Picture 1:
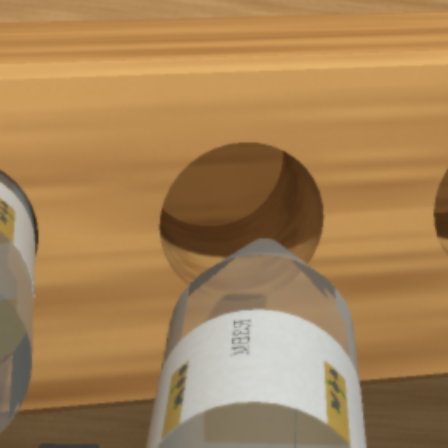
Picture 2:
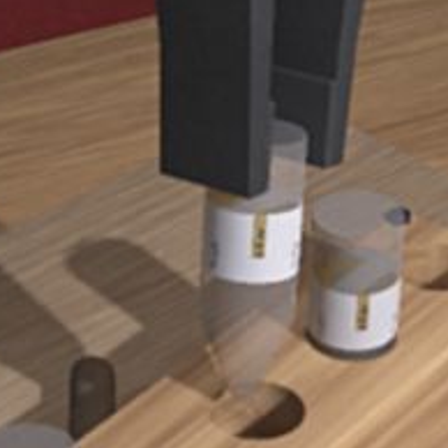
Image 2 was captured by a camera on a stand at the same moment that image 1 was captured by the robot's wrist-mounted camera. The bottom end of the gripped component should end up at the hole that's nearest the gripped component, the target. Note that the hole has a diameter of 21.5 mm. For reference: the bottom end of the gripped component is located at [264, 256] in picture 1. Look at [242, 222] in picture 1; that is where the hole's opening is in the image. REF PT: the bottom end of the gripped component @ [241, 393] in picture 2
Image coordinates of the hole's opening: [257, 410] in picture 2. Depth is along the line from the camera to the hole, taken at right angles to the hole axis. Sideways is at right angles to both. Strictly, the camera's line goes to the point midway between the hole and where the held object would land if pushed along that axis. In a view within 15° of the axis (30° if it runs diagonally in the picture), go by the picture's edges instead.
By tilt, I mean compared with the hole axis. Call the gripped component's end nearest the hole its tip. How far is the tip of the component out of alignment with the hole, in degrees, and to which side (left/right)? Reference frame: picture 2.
2 degrees, left
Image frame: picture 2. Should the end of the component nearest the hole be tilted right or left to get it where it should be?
right
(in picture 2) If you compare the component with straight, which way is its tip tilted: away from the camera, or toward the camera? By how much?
Toward the camera, 13 degrees
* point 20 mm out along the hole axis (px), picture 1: [272, 286]
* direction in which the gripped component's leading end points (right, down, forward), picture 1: [0.01, -0.26, 0.96]
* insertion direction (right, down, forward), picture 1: [-0.19, -0.16, 0.97]
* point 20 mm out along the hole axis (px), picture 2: [259, 335]
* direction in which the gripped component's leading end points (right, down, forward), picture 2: [-0.07, 0.94, 0.34]
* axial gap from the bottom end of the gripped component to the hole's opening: 4.5 mm
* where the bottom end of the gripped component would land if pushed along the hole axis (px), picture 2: [240, 409]
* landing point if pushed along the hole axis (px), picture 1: [258, 243]
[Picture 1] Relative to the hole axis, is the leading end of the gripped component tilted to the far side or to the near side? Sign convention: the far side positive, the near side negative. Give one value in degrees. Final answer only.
-1
